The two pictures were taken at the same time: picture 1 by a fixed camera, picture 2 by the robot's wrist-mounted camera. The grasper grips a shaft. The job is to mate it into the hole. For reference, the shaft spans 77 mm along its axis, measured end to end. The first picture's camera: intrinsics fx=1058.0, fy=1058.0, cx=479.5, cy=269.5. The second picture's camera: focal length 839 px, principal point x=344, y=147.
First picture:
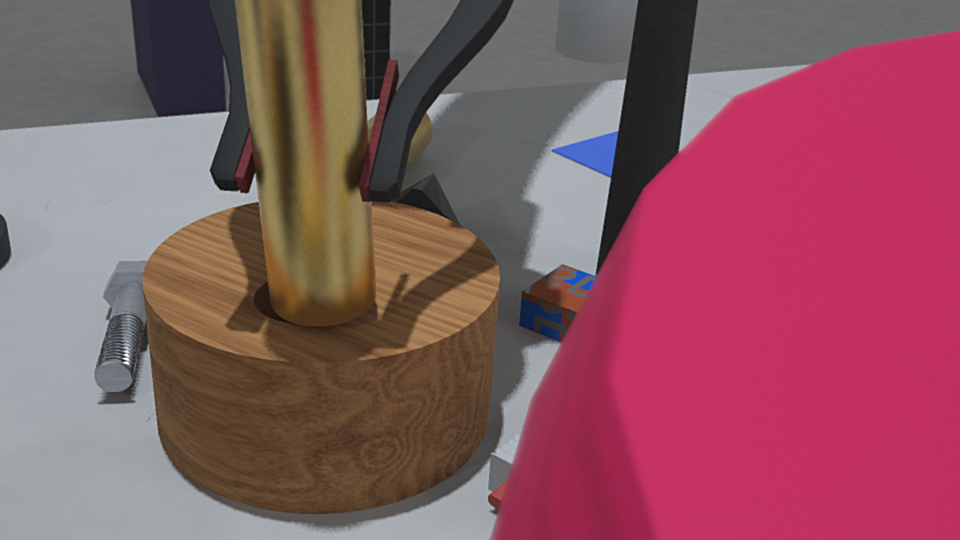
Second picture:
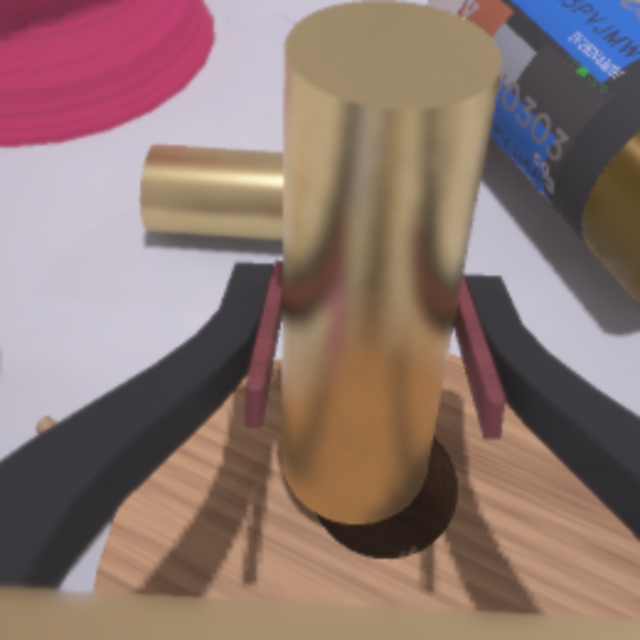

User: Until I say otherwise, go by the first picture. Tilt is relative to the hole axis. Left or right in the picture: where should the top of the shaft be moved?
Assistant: Right

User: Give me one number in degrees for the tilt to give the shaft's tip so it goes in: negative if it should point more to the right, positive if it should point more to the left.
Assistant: +3°

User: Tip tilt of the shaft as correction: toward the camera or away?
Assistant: As correction, the tip should be tilted 5° toward the camera.

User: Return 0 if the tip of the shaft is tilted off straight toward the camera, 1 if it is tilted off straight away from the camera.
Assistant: 1

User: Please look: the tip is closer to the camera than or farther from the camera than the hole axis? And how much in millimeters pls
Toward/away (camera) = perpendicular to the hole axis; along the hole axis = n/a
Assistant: closer, 4.5 mm

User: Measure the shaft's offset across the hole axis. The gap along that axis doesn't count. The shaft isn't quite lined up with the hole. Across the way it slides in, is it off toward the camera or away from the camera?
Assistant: toward

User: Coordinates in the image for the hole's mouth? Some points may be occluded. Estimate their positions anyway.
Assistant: x=306, y=297

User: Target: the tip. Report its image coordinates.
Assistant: x=323, y=295

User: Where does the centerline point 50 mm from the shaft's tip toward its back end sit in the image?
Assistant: x=306, y=95

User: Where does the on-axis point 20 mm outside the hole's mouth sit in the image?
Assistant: x=305, y=220

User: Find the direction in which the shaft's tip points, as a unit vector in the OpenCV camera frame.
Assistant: [-0.01, 0.84, 0.55]

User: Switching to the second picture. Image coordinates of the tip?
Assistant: x=354, y=454

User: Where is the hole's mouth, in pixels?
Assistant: x=383, y=482

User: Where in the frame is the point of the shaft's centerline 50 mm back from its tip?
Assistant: x=375, y=230

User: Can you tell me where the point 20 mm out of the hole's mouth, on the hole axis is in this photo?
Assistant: x=389, y=419

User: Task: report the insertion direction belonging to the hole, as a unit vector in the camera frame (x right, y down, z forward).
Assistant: [-0.01, 0.74, 0.67]

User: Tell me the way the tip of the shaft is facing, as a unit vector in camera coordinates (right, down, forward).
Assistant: [-0.05, 0.80, 0.59]

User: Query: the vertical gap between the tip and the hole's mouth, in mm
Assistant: 2.9 mm

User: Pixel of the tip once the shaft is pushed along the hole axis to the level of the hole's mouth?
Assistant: x=354, y=463

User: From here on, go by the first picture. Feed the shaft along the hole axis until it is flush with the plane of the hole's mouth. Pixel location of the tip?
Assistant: x=323, y=306
